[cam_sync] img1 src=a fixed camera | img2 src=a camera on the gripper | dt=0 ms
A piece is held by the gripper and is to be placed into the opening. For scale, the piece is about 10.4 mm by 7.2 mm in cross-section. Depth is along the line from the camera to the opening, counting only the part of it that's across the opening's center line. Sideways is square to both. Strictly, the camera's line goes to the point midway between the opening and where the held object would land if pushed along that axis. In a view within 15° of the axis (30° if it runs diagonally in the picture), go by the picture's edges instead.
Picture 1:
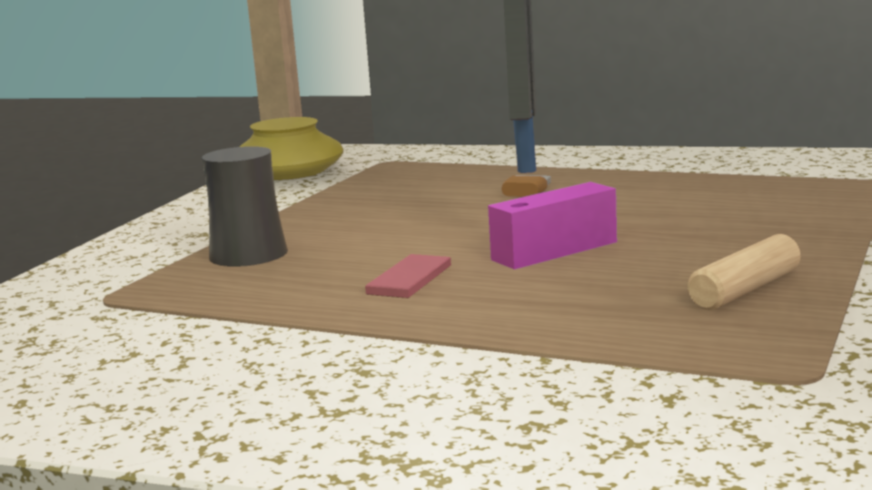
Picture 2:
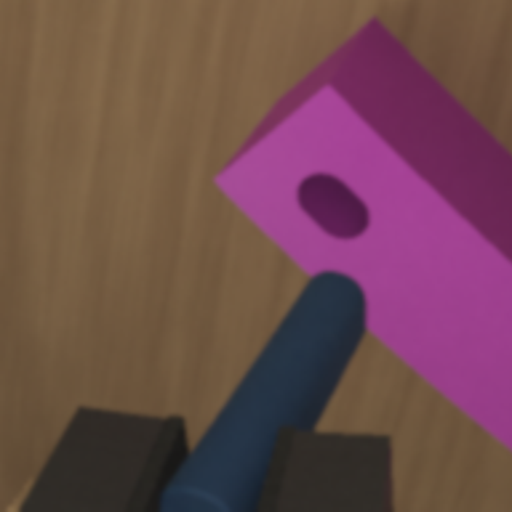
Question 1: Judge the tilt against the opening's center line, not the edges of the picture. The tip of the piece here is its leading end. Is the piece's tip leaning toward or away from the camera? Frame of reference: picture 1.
It's leaning away from the camera.

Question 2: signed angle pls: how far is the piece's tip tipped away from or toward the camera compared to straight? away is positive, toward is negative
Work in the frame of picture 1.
+4°

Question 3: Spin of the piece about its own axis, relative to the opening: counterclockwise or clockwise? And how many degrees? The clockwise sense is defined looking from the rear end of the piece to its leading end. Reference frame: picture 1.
clockwise, 43°

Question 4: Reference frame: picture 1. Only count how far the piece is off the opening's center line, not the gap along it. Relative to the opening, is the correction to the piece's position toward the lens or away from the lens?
Toward the lens

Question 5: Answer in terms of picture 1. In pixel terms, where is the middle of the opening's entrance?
[519, 205]

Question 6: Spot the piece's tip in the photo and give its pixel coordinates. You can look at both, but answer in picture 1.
[527, 171]

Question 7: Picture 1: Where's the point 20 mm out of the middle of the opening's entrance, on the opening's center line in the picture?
[518, 169]

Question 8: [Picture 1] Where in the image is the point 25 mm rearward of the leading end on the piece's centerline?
[523, 126]

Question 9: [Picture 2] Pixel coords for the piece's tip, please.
[337, 306]

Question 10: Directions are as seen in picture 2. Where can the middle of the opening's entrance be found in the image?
[333, 206]

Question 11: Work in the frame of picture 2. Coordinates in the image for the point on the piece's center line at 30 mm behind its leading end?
[245, 459]

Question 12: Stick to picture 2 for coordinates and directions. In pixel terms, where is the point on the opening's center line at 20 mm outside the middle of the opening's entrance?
[294, 282]

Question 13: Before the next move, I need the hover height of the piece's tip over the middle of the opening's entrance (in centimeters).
1.78 cm

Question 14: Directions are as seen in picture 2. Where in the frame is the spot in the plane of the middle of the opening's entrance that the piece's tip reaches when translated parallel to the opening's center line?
[366, 237]

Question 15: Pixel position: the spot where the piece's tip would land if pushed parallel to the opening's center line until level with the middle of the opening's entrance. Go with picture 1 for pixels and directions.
[528, 202]

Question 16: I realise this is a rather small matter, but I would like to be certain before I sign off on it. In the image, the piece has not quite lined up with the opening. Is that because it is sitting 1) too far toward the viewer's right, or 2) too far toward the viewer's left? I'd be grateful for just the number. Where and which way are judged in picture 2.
1

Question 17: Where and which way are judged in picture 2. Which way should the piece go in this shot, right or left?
It should go left.
